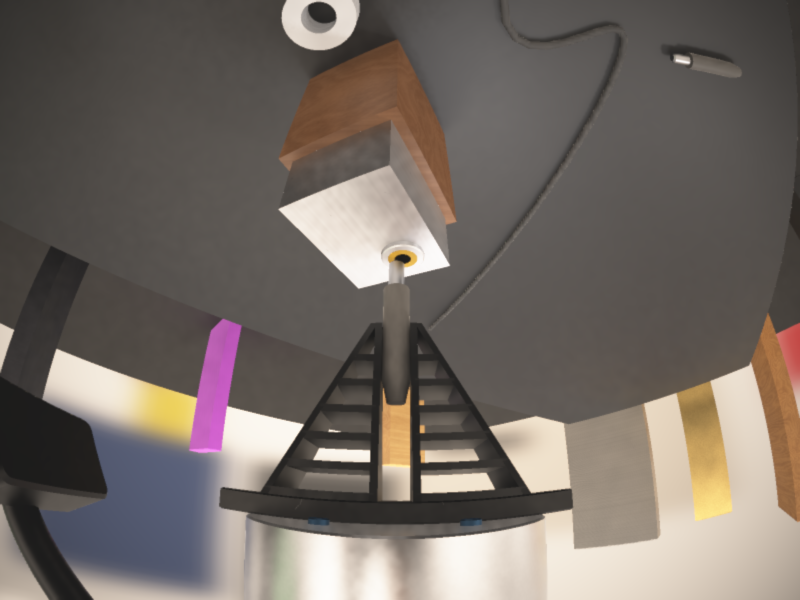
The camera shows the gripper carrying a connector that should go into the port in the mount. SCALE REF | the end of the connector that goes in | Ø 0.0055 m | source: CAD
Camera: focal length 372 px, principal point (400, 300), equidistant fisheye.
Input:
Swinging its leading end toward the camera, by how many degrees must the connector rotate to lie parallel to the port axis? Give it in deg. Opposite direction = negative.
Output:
0
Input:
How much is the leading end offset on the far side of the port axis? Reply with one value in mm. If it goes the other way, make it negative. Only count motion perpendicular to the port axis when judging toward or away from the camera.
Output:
2
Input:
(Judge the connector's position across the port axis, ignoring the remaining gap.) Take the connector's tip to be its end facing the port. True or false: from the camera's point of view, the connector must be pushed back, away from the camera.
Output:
False
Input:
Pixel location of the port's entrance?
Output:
(402, 259)
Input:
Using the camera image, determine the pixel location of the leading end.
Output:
(396, 263)
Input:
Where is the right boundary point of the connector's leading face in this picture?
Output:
(402, 263)
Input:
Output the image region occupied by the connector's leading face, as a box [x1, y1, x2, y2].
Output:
[391, 260, 402, 266]
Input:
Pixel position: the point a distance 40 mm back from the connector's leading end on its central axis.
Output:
(396, 372)
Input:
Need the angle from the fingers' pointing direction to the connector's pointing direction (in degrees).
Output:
0°
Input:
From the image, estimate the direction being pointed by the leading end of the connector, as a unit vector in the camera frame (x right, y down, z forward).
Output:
[0.00, -0.86, 0.51]
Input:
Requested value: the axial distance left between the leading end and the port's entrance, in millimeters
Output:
0 mm
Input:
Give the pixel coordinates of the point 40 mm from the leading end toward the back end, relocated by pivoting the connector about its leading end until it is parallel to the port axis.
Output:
(396, 372)
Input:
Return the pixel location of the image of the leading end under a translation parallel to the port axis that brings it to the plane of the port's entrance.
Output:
(396, 263)
